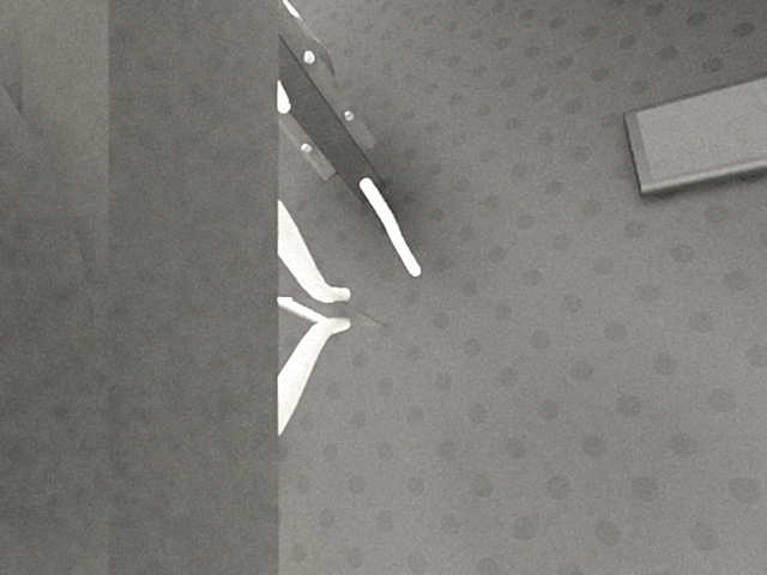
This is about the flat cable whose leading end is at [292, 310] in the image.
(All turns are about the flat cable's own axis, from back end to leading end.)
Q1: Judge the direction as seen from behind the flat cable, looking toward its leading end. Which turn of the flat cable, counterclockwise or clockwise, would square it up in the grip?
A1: counterclockwise
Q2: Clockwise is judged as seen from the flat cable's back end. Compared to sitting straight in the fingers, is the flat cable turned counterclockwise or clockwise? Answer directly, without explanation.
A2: clockwise
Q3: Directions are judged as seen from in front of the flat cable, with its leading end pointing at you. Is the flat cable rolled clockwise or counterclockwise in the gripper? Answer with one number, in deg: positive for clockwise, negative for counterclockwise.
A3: -20
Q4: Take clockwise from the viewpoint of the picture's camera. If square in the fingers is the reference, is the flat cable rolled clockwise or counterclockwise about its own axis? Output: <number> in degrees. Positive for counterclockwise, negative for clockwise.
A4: -20
